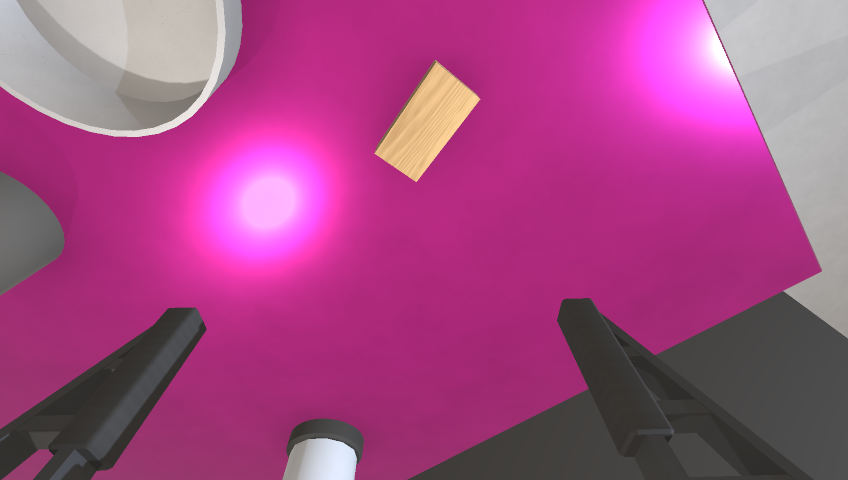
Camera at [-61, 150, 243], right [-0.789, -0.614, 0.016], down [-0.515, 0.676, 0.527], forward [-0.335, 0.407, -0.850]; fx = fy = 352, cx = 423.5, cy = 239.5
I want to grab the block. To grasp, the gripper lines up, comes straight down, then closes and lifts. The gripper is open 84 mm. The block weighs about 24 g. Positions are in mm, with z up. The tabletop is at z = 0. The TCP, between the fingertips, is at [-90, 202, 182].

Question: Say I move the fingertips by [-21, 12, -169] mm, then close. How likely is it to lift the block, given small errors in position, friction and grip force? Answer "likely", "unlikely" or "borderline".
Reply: unlikely

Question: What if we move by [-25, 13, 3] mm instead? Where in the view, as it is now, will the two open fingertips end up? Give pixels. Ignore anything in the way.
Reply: [275, 395] and [586, 387]

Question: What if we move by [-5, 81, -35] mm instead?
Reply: [189, 378] and [389, 373]

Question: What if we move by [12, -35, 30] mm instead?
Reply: [66, 278] and [811, 261]

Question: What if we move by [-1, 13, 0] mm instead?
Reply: [190, 350] and [522, 342]

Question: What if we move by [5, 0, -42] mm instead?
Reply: [251, 220] and [504, 215]

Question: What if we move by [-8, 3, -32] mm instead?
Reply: [274, 263] and [532, 258]

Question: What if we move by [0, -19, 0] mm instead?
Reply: [235, 265] and [626, 257]

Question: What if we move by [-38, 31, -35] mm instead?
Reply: [318, 341] and [531, 336]
